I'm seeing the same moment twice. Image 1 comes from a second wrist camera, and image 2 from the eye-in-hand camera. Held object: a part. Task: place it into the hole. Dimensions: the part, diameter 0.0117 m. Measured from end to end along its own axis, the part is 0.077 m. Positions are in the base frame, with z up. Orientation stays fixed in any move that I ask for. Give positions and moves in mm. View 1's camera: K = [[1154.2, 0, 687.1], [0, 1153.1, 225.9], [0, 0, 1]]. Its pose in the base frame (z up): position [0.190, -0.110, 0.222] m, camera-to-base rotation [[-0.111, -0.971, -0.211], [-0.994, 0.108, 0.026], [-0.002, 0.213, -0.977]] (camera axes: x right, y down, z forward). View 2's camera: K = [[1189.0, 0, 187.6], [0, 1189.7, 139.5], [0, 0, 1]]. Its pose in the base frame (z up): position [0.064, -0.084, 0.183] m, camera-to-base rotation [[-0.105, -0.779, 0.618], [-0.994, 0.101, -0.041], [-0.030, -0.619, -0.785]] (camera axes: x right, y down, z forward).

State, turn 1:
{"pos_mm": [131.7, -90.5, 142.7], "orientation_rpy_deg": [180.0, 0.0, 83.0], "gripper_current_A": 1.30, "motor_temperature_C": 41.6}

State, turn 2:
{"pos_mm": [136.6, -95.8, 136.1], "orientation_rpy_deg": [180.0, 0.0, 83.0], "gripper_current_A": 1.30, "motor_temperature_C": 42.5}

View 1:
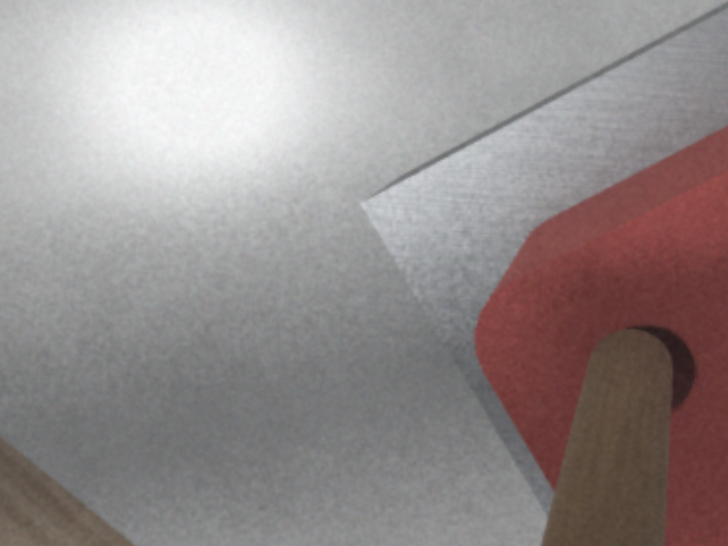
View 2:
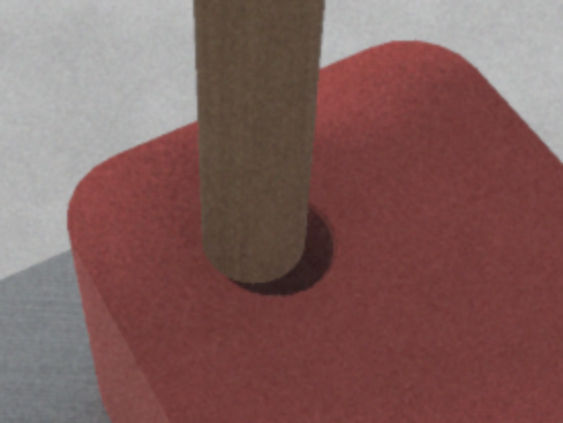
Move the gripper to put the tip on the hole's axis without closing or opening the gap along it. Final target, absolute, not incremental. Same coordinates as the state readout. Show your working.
Now at [136.6, -95.8, 136.1]
Move by [-0.8, -2.3, 0.0]
x: 136.6 - 0.8 = 135.8
y: -95.8 - 2.3 = -98.1
z: 136.1 + 0.0 = 136.1
=> [135.8, -98.1, 136.1]
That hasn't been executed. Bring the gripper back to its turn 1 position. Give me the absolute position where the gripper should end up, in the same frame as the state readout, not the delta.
[131.7, -90.5, 142.7]
